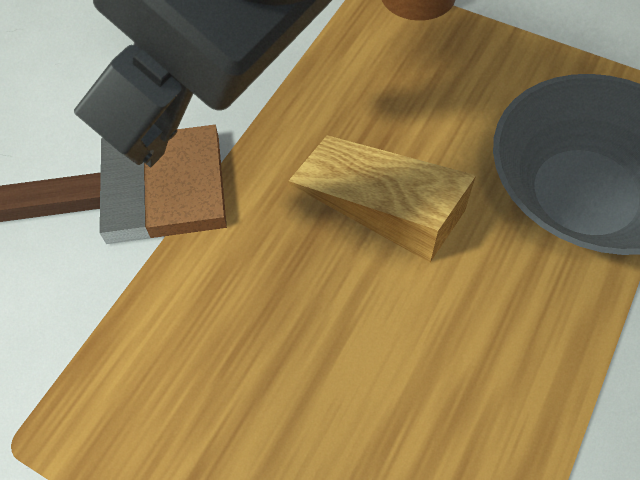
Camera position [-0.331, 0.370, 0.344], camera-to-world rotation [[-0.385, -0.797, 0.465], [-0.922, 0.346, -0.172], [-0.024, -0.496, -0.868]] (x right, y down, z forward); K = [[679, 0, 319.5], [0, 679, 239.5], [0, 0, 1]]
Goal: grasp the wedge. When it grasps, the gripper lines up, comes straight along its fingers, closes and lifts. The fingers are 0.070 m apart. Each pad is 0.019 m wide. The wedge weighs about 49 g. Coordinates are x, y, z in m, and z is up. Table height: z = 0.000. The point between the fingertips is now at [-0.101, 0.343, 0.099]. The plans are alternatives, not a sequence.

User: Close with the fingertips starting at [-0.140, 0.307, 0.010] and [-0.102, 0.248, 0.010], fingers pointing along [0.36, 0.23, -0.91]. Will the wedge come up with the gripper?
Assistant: Yes.

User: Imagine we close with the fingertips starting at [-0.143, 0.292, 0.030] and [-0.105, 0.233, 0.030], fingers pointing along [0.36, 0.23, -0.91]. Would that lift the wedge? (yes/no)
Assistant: no

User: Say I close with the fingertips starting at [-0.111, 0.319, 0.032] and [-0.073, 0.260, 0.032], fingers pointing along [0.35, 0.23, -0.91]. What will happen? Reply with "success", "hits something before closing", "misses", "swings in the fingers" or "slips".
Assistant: misses

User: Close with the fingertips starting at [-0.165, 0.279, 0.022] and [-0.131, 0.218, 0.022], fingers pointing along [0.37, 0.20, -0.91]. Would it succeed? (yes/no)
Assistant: yes

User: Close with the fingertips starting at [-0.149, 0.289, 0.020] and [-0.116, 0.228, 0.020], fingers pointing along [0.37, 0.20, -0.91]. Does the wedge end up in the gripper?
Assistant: Yes

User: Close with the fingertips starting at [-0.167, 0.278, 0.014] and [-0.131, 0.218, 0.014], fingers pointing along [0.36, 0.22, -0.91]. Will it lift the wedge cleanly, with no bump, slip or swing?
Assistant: Yes

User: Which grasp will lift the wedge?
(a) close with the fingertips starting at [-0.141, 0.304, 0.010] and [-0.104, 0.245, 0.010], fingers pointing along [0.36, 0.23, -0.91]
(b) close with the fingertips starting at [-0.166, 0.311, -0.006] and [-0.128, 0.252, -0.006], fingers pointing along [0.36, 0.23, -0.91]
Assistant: (a)

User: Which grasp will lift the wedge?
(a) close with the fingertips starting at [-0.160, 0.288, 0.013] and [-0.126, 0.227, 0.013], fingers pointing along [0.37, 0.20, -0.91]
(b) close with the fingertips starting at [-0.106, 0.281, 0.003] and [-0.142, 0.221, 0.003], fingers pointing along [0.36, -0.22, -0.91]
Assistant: (a)
